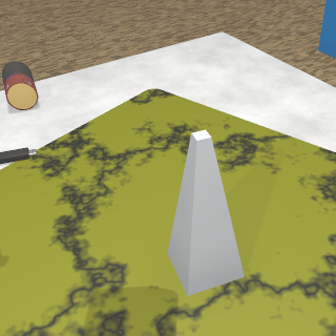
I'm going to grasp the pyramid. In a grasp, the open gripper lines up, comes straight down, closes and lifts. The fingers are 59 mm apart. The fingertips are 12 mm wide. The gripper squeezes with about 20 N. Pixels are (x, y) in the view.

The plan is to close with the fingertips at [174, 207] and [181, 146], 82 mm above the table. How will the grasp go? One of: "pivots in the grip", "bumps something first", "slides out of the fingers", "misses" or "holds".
slides out of the fingers
